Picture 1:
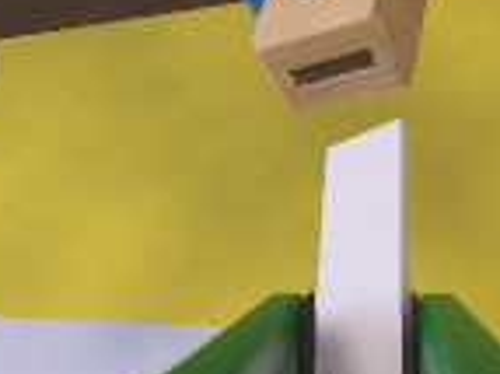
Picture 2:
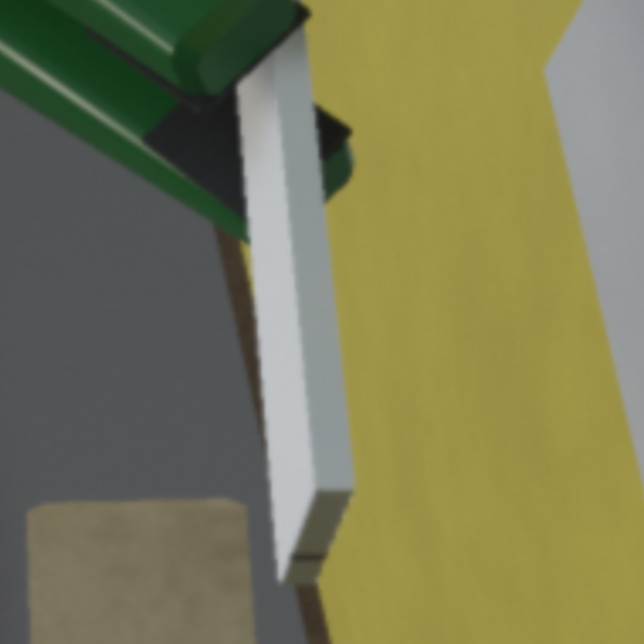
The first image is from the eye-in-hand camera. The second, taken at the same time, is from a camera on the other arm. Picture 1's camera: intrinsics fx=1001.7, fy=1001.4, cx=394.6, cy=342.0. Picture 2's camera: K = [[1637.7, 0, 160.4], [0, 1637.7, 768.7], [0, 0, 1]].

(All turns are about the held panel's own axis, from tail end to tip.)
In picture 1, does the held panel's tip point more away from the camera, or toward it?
away

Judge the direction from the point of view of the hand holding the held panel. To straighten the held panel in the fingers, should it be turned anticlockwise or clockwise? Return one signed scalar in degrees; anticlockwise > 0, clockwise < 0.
-27

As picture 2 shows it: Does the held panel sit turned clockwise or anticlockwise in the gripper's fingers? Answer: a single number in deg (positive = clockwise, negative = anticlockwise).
27

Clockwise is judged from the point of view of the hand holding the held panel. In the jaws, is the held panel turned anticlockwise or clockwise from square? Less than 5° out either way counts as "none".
anticlockwise

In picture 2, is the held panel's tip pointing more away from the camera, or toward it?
toward
